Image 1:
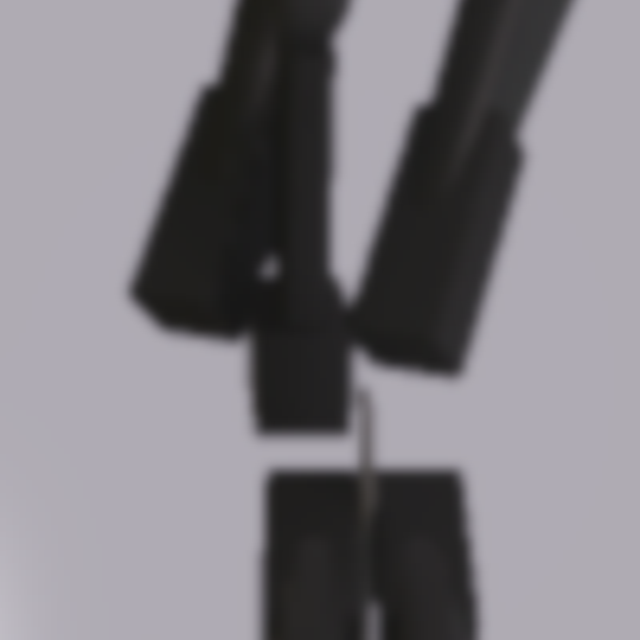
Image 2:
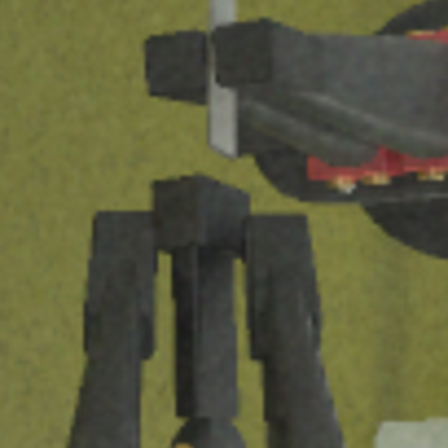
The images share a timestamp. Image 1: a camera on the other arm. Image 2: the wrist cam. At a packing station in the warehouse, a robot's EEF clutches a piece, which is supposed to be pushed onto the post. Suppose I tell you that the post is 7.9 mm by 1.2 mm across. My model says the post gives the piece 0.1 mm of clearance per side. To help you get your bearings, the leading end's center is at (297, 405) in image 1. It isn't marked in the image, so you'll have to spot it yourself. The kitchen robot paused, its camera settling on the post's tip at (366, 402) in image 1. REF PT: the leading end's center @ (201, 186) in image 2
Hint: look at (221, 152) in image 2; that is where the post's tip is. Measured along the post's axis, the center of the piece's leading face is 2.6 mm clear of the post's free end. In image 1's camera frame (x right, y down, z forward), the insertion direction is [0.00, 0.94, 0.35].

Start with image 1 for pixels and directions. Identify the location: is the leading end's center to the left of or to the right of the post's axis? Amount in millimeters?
left, 6.4 mm
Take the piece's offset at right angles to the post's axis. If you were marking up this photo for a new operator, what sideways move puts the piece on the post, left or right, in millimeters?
Right, 6.4 mm
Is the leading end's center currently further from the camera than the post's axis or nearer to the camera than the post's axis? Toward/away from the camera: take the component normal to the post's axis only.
nearer
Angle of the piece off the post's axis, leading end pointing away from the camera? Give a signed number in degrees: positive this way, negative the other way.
1.6
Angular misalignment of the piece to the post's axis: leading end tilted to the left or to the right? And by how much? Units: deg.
left, 1.5°
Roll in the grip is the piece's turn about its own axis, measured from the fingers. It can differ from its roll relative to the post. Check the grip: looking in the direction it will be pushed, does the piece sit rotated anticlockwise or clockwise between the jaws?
It sits rotated anticlockwise between the jaws.
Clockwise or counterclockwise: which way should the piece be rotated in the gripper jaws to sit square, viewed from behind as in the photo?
Clockwise
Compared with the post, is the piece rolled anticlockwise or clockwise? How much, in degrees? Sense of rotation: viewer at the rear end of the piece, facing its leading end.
anticlockwise, 5.0°
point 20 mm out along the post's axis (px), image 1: (368, 196)
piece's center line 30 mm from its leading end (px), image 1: (304, 74)
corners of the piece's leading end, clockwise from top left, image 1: (245, 374), (336, 373), (353, 439), (253, 440)
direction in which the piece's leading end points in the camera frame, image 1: [-0.03, 0.93, 0.38]
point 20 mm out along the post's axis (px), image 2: (221, 296)
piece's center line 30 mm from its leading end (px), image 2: (207, 396)
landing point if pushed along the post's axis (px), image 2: (201, 169)
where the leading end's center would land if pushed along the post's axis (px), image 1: (297, 432)
